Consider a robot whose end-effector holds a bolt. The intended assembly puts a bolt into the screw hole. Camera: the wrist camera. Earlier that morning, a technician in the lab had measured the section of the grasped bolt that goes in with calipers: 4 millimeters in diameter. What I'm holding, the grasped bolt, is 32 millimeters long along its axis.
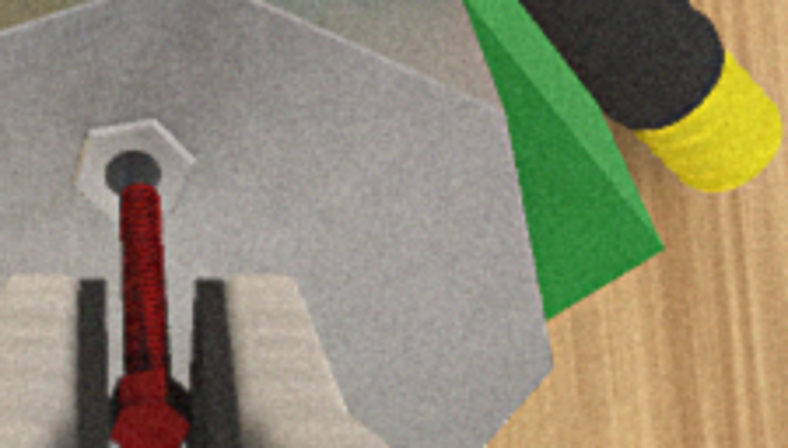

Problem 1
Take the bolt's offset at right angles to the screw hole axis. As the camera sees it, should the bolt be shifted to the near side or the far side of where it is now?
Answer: the near side

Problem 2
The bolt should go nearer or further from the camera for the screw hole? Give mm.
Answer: Nearer, 3 mm.
